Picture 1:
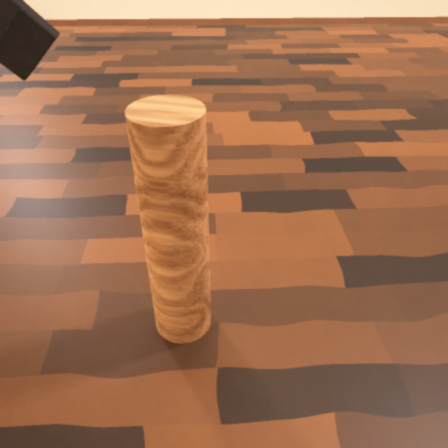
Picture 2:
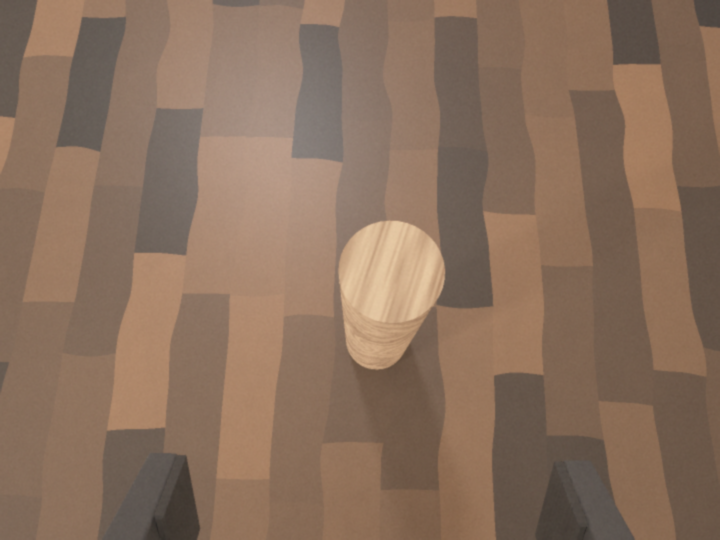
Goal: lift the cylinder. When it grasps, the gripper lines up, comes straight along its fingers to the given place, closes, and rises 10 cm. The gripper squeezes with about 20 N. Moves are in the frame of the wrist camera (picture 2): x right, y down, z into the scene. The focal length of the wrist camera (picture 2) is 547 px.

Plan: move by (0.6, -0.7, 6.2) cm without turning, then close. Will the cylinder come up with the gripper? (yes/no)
no

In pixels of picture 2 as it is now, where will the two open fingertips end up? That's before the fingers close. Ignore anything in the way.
(271, 394) and (499, 398)

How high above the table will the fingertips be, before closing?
5.3 cm

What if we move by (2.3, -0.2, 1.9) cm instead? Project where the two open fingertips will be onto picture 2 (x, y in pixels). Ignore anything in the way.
(307, 452) and (608, 457)

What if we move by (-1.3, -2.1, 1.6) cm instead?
(160, 379) and (467, 385)

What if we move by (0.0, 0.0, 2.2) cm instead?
(220, 456) and (514, 461)
